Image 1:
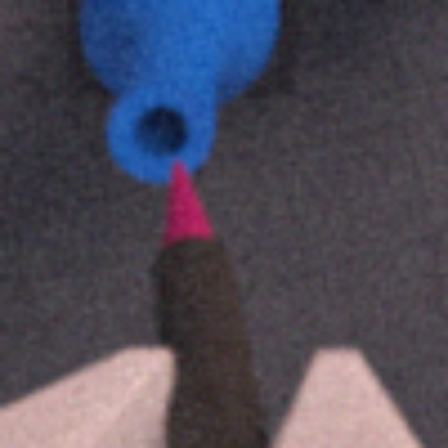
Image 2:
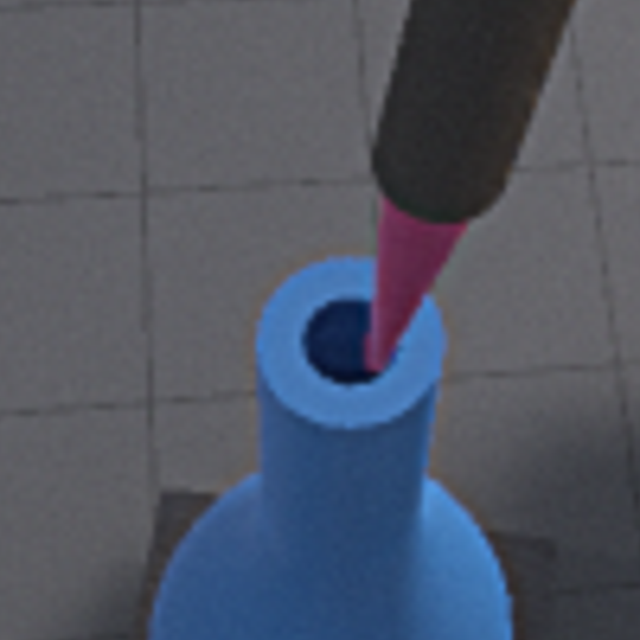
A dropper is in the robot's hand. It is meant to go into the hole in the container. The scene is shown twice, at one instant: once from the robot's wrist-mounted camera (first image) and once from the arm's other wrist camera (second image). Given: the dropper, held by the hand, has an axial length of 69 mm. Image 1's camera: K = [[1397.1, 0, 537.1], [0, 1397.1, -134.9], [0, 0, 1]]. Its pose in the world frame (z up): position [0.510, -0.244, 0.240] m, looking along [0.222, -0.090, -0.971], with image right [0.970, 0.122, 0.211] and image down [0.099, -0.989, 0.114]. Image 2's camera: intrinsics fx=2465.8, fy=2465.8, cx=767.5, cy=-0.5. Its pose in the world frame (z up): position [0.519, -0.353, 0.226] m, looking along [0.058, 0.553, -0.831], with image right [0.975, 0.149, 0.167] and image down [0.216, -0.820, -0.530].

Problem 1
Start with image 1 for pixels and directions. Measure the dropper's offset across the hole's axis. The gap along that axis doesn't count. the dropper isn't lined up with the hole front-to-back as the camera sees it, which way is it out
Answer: back, away from the camera

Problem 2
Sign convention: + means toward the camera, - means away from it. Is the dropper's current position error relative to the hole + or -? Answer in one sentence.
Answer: The error is -.

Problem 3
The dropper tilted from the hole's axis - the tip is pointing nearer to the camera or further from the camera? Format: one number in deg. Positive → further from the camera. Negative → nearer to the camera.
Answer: -1

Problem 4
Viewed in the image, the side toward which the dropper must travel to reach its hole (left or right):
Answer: Left

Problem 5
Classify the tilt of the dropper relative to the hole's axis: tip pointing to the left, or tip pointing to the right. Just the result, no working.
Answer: Left

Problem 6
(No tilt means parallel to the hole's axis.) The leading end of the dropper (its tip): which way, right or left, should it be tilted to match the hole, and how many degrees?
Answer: Right, 5°

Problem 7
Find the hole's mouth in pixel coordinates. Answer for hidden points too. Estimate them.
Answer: (161, 132)

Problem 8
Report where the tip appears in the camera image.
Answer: (177, 166)

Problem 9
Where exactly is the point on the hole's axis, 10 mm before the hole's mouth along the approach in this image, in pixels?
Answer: (156, 161)

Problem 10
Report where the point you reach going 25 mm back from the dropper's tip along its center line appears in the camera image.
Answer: (191, 261)

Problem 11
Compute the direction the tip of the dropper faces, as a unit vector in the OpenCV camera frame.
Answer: [-0.29, -0.14, 0.95]

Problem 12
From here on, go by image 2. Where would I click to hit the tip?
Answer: (376, 363)

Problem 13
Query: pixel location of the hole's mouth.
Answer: (351, 340)

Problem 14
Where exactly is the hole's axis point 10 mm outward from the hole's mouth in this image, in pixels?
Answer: (355, 268)

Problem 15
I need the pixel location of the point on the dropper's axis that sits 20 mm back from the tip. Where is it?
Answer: (421, 221)

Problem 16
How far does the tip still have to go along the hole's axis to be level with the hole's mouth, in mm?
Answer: 3.4 mm

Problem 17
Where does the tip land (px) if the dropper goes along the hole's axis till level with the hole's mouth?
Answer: (374, 386)

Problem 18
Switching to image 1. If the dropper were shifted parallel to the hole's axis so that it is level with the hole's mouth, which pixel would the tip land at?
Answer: (178, 156)
